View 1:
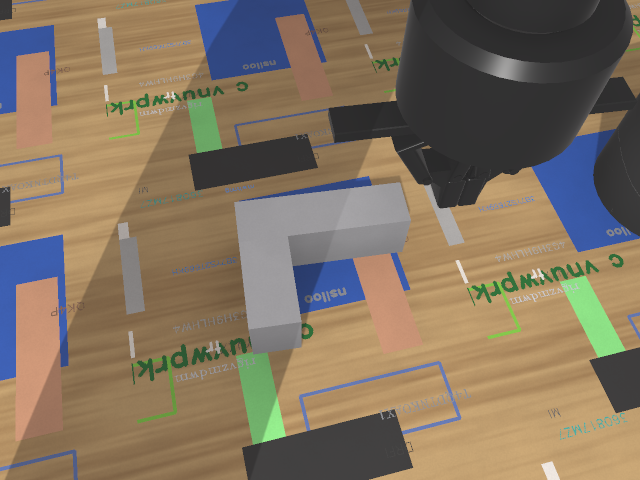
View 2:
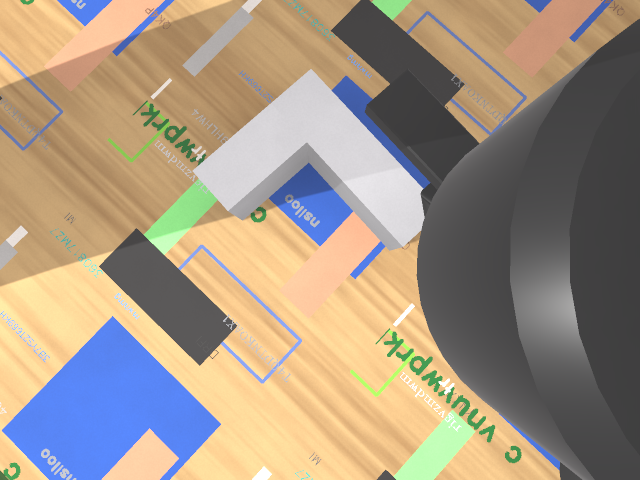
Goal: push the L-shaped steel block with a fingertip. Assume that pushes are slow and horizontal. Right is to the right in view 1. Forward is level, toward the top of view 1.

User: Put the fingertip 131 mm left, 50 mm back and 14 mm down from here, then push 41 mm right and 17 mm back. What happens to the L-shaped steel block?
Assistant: It slides, and turns counterclockwise by about 30° (seen from above).
